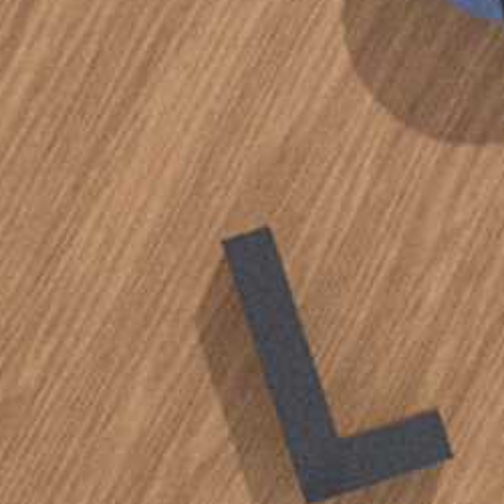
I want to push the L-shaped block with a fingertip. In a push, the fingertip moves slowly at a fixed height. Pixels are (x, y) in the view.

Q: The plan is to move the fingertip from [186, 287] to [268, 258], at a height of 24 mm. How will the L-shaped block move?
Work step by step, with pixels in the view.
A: In the view, it goes mostly right.
The center of mass is at [317, 387].
The push's line passes above the center of mass.
Pushing right, above the center of mass, turns it clockwise.
Answer: It slides, and turns clockwise by about 15° (seen from above).
